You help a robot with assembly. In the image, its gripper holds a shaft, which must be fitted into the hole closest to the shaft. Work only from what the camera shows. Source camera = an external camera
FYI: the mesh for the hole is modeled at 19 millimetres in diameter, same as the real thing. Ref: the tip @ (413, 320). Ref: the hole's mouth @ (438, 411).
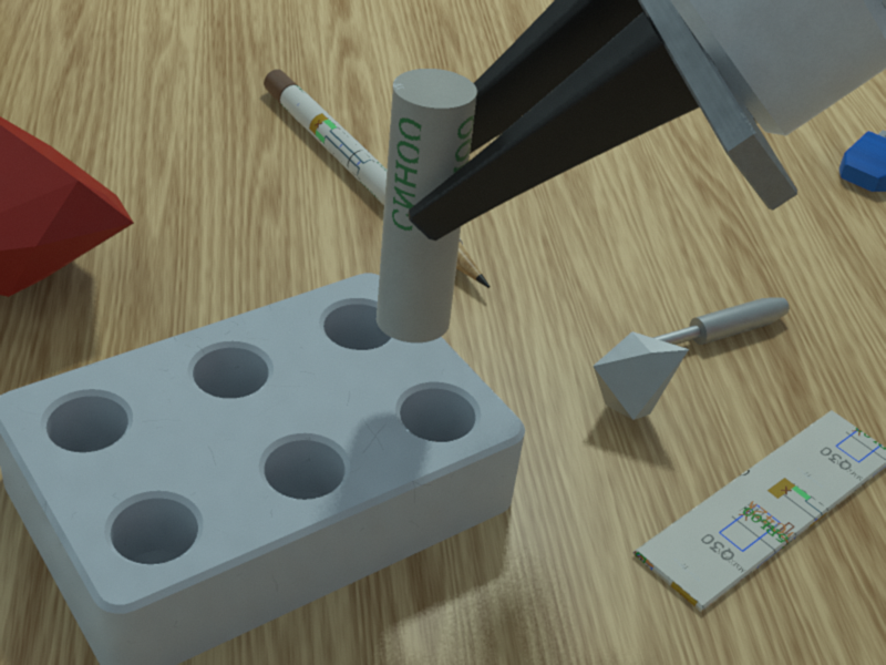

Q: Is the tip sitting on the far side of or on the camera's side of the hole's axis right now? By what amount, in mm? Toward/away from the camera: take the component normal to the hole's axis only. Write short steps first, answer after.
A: Tip at (413, 320), hole at (438, 411)
Gap along the axis ≈ 22.6 mm
Pushed straight in, it lands at (406, 388)
Its miss has a component of 19.5 px away from the camera
Scale that way ≈ 2.76 px/mm
Offset = 19.5 / 2.76 = 7.1 mm
=> Far side, 7.1 mm
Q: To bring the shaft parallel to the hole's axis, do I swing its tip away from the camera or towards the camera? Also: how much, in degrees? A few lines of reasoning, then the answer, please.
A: If it were straight, the shaft would be seen about 50° from end-on
It's seen about 53° from end-on
Its tail end leans 53 - 50 = 3° away from the camera, so its tip points towards the camera
=> Away, 3 deg
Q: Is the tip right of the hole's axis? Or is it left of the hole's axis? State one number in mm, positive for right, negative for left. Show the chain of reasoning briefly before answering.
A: Tip at (413, 320), hole at (438, 411)
Gap along the axis ≈ 22.6 mm
Pushed straight in, it lands at (406, 388)
Its miss has a component of 34.6 px left
Scale that way ≈ 3.99 px/mm
Offset = 34.6 / 3.99 = 8.7 mm
=> -8.7
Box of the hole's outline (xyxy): [400, 385, 476, 438]
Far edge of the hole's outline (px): (440, 385)
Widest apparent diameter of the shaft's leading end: 74 px
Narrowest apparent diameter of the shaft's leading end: 45 px
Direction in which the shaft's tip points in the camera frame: [-0.09, 0.79, 0.61]
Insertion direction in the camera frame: [-0.09, 0.75, 0.65]
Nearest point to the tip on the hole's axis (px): (446, 343)
